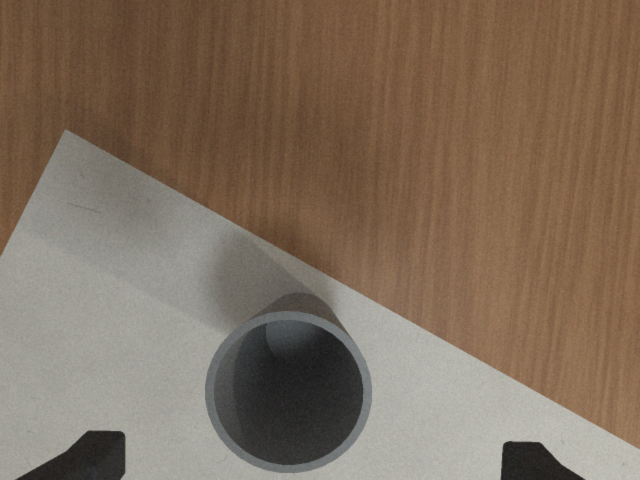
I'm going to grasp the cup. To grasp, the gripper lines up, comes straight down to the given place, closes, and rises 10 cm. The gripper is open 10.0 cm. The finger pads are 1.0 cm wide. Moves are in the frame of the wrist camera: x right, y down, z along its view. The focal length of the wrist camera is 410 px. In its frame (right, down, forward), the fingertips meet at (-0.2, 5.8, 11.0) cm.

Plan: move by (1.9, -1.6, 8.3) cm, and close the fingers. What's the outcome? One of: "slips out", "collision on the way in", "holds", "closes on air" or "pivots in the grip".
collision on the way in
